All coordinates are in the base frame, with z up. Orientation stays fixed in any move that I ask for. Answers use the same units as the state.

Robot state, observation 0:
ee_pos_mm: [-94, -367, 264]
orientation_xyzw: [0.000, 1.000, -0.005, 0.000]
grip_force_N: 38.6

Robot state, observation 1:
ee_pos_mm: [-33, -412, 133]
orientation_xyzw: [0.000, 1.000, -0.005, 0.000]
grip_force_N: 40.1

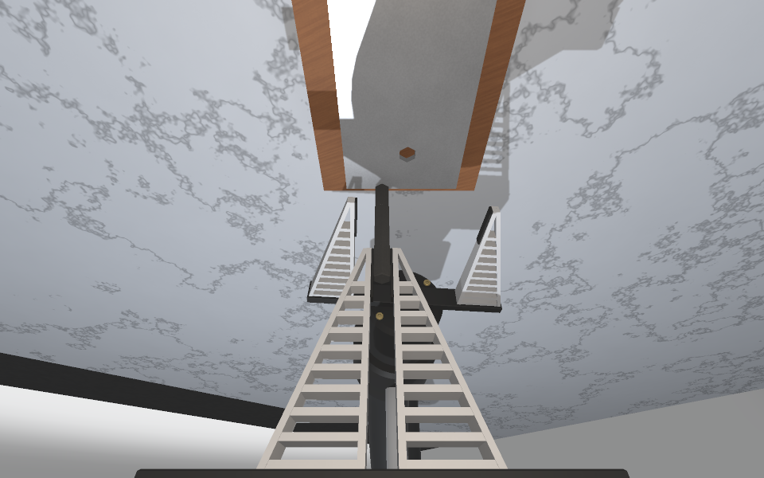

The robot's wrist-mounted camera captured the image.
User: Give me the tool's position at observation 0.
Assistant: [-94, -367, 264]
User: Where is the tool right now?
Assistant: [-33, -412, 133]
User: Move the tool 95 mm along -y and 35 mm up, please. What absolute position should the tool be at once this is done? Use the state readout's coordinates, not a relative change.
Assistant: [-33, -507, 168]
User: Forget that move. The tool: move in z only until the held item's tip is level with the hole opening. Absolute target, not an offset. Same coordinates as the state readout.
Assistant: [-33, -412, 132]
